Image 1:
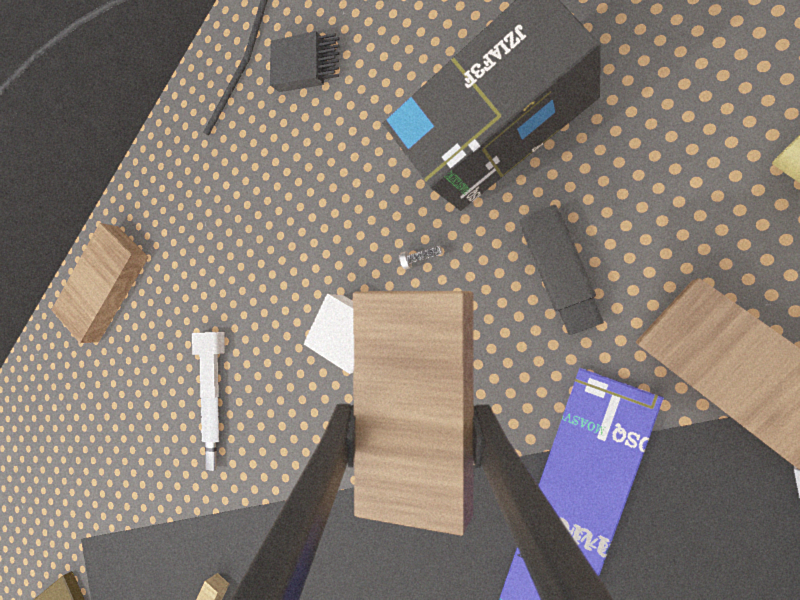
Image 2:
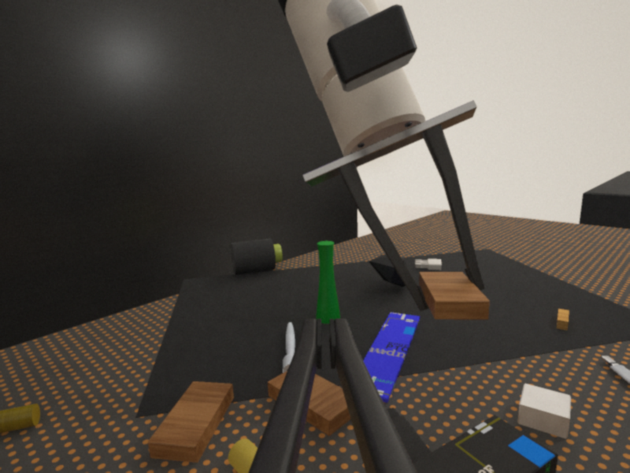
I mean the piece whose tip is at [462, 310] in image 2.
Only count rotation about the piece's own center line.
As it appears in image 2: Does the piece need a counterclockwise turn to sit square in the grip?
yes
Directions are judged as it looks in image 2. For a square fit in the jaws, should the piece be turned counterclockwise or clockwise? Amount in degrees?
21° counterclockwise
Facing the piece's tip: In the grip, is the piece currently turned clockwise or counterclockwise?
clockwise
